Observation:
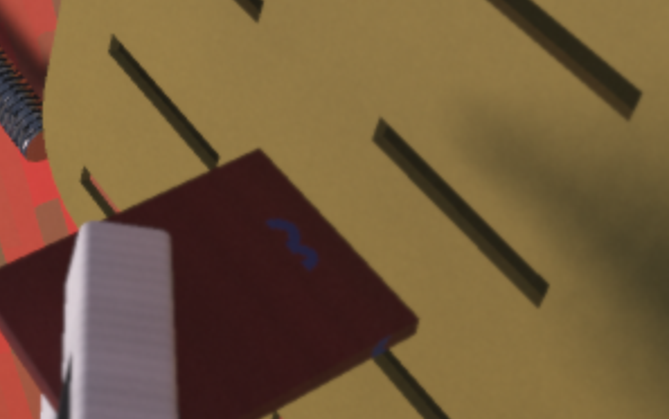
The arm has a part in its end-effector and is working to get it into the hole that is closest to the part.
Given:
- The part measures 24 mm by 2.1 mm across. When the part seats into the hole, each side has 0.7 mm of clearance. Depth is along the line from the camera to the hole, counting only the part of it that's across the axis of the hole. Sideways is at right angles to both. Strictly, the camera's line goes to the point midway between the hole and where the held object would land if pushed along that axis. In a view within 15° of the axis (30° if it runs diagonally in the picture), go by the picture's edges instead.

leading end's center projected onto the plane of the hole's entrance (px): (463, 188)
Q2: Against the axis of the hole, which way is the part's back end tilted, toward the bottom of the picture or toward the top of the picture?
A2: down
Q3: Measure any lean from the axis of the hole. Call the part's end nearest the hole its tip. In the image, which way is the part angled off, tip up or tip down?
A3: Tip up
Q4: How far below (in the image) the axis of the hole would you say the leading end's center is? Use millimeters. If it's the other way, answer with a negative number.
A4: -1.6
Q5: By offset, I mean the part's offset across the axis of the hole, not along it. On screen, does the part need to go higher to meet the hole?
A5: No
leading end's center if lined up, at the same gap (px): (328, 256)
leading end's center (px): (335, 235)
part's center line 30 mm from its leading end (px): (59, 373)
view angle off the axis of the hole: 50°
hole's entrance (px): (455, 208)
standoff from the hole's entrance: 16.7 mm
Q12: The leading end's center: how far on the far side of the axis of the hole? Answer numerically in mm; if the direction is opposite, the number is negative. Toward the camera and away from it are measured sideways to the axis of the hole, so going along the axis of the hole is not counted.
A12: -2.3
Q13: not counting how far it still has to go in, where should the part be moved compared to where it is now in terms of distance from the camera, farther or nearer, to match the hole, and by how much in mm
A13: farther, 2.3 mm
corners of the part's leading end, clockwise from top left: (260, 146), (421, 318), (417, 333), (259, 161)
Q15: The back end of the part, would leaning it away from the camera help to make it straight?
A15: No
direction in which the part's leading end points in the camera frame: [0.85, -0.32, 0.41]
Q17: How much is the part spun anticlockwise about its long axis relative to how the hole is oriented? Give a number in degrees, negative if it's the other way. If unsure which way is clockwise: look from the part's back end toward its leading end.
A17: +1
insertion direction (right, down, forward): [0.84, -0.19, 0.51]
